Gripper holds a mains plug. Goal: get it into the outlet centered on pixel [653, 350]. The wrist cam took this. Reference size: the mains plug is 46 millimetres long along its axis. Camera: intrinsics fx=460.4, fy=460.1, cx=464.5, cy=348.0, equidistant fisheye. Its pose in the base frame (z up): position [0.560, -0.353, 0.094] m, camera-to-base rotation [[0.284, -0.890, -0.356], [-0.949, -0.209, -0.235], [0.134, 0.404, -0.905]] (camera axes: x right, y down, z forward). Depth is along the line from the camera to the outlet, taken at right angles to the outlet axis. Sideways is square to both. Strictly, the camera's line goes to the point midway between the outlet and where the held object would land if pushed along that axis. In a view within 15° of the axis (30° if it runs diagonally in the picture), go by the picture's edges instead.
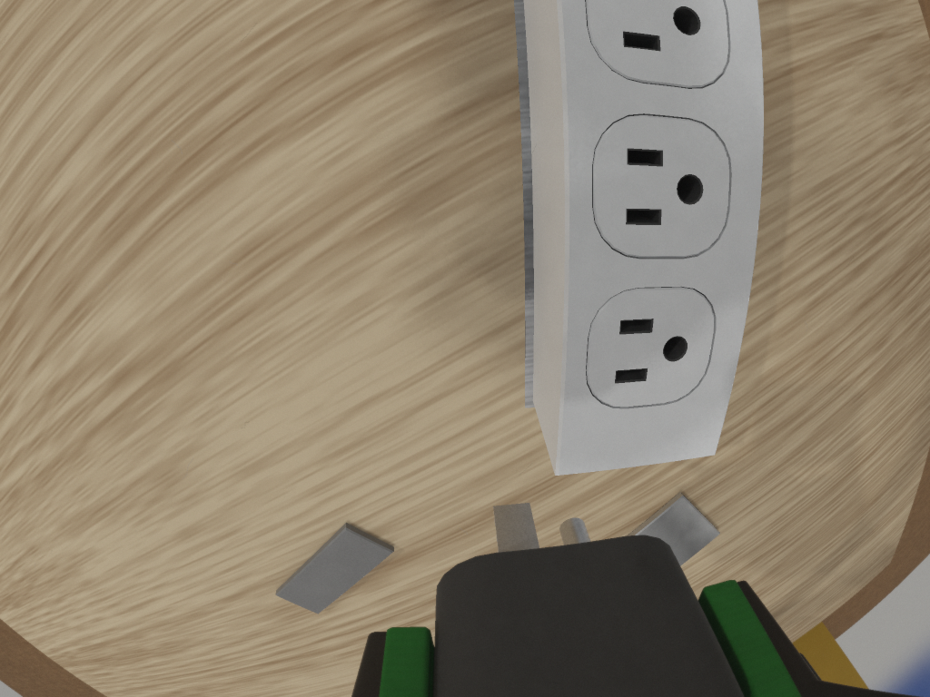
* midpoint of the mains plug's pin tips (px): [540, 529]
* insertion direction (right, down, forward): [-0.03, -0.41, 0.91]
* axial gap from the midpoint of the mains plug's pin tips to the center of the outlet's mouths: 34 mm
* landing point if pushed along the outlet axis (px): [517, 425]
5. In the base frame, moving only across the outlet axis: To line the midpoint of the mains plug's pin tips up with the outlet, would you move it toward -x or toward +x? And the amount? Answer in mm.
+x, 28 mm
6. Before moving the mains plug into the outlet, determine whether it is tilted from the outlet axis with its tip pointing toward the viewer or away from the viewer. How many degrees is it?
away, 4°
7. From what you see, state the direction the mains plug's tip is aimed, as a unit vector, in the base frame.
[-0.03, -0.13, -0.99]
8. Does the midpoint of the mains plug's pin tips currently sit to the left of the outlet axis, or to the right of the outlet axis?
left
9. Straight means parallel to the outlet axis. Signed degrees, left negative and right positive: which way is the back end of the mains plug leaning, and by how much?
+2°
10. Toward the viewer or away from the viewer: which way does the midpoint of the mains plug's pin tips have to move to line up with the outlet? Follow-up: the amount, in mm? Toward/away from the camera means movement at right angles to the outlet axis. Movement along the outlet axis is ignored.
toward, 1 mm
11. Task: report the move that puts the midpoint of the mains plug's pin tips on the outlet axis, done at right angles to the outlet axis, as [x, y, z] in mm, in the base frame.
[27.8, -24.7, 3.5]
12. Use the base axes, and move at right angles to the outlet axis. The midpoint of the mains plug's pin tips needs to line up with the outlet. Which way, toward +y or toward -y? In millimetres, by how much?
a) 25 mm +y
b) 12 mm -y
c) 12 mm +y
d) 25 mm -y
d
